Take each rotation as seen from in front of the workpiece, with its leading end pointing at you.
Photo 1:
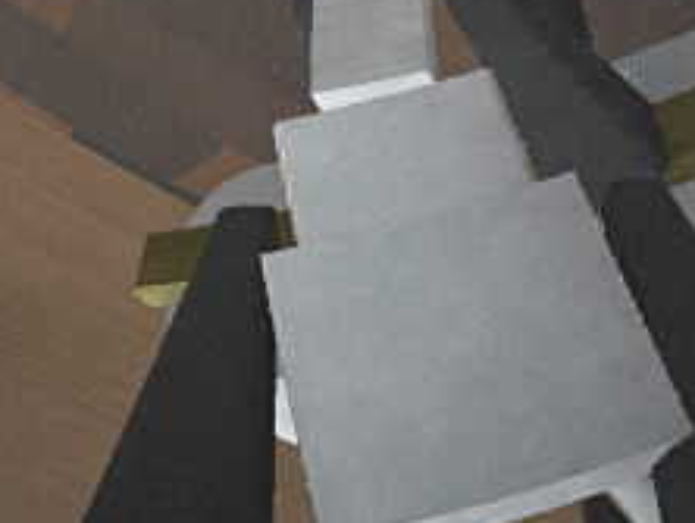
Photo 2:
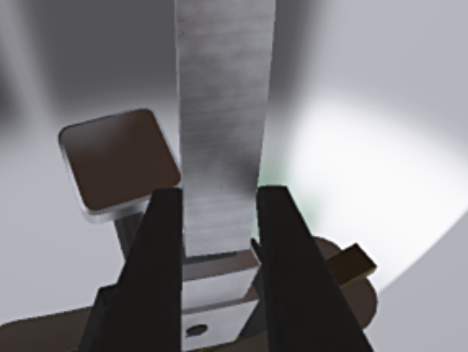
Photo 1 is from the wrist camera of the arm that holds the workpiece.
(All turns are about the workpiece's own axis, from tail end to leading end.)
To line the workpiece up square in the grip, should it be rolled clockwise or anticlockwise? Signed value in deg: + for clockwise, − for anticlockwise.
-6.5
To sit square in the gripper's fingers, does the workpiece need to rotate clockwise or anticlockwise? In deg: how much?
6.5° anticlockwise
